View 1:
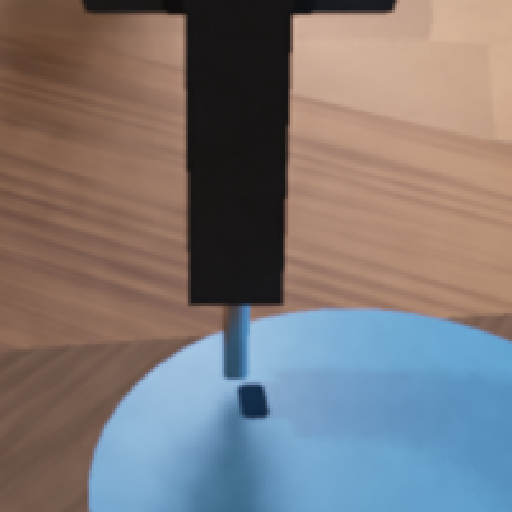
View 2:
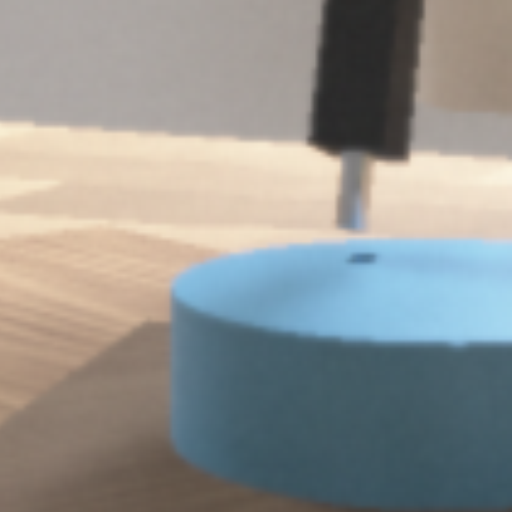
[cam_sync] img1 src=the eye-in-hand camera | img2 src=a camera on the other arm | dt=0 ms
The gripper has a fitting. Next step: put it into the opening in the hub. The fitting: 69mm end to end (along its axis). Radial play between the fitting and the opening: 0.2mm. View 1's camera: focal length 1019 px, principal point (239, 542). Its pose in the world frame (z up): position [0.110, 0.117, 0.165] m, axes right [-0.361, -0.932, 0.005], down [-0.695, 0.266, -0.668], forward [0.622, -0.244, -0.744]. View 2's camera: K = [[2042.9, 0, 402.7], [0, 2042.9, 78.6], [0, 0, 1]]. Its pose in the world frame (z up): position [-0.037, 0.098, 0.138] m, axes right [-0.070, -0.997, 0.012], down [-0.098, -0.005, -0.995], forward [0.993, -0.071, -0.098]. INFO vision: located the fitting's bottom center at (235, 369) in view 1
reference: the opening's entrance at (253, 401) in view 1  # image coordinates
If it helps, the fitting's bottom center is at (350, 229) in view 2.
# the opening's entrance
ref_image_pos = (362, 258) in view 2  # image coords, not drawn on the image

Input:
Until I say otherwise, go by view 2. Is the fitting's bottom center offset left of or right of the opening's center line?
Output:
Left
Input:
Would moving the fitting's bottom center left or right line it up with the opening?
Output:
Right
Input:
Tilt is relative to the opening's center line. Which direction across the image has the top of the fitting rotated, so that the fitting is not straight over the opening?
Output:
Right
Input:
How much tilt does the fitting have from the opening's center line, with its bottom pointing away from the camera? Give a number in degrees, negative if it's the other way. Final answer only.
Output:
-15
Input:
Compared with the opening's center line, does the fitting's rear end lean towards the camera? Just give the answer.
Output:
No
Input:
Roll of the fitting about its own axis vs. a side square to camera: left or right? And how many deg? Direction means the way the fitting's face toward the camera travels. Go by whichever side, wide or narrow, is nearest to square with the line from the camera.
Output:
Hard to tell from this view: somewhere between 49 degrees left and 2 degrees left. A closer look or another angle would help.
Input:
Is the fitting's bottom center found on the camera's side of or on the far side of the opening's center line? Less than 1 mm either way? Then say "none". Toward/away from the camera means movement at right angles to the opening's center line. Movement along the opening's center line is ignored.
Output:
Far side
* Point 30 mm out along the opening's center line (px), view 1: (258, 113)
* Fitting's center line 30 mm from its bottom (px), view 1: (238, 40)
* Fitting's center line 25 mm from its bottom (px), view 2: (373, 9)
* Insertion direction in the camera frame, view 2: [-0.01, 1.00, 0.10]
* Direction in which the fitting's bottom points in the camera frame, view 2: [-0.10, 0.98, -0.17]
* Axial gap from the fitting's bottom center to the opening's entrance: 3 mm
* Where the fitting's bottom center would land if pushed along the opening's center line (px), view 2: (350, 255)
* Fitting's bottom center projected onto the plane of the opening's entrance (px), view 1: (235, 392)
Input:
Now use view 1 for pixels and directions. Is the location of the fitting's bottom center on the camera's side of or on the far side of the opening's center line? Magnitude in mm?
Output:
Far side, 1 mm
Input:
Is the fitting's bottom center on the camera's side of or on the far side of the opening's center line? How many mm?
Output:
Far side, 1 mm
